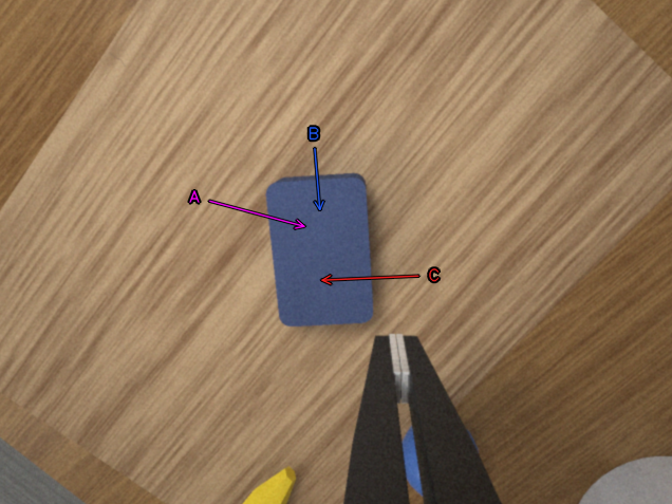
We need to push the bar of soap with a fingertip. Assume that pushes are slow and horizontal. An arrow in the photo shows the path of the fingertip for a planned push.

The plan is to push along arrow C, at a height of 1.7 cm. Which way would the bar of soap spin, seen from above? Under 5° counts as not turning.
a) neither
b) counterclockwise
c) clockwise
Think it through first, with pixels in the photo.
The push goes from [418, 275] to [322, 280].
In the photo, it goes mostly left.
The center of mass is at [323, 249].
The push's line passes below the center of mass.
Pushing left, below the center of mass, turns it clockwise.
Answer: c
